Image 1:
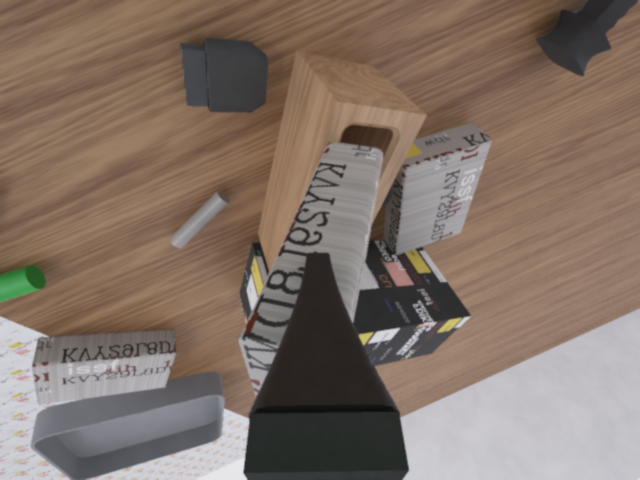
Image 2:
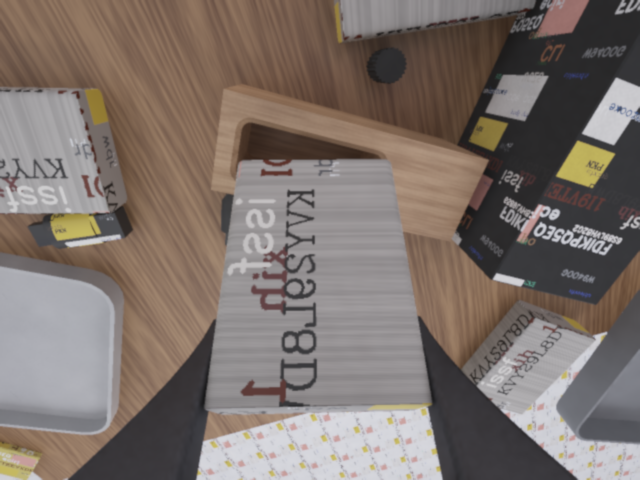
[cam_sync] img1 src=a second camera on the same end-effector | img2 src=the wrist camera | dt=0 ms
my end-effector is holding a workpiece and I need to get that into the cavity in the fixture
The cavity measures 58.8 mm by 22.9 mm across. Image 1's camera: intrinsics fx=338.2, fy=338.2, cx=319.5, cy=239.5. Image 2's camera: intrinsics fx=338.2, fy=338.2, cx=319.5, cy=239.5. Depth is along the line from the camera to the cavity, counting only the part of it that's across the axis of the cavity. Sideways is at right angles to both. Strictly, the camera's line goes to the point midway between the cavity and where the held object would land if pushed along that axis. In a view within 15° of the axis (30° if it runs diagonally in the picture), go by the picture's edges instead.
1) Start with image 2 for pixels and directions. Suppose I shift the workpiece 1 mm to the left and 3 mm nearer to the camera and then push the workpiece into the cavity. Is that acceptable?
Not yet. Swing the workpiece's tail end 7° to the right and 32° nearer to the camera, pivoting on its leading end. Twist it 15° clockwise, as seen from its tail end. Then make that move, and guide it straight in.

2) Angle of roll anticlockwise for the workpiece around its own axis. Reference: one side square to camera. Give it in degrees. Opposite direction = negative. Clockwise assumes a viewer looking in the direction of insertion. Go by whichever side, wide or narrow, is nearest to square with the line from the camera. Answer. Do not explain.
-1

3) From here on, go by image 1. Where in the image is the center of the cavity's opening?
(349,191)

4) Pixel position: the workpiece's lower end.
(348,205)

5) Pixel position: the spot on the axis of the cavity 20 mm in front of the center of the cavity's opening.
(367,221)

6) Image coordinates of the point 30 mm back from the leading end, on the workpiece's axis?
(334,256)

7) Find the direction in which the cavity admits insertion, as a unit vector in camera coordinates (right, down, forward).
[-0.32, -0.71, 0.63]

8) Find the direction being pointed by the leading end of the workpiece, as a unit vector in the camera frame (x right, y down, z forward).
[0.23, -0.68, 0.69]

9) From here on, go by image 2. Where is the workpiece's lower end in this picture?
(315,178)

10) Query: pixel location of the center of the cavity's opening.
(309,167)

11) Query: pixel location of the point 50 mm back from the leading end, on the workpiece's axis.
(316,297)

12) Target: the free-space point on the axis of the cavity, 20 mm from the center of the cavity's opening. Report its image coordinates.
(312,181)

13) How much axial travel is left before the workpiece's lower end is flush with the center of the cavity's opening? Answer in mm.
7 mm

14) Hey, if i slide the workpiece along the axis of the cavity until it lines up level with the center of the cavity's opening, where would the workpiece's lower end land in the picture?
(314,174)

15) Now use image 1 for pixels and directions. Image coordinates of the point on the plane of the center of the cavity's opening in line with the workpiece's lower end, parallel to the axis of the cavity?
(342,195)

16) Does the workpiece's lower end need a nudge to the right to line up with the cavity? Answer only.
Yes

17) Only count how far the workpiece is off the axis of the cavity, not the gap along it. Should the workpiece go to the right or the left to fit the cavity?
It should go to the right.
